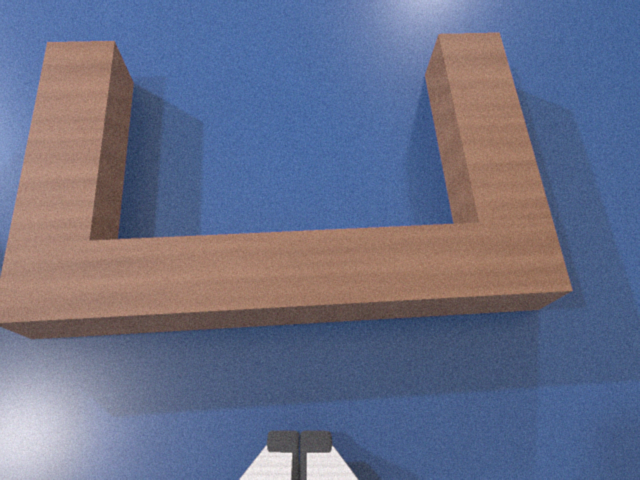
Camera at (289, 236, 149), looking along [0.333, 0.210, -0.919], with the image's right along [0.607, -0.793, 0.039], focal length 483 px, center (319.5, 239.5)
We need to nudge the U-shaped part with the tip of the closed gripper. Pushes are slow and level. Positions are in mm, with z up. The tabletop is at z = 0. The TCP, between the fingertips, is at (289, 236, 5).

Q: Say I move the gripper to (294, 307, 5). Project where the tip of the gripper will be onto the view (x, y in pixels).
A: (127, 282)

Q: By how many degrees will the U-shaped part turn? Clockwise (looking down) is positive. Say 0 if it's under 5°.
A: 10

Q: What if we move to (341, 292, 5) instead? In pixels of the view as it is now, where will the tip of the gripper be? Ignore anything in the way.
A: (262, 202)
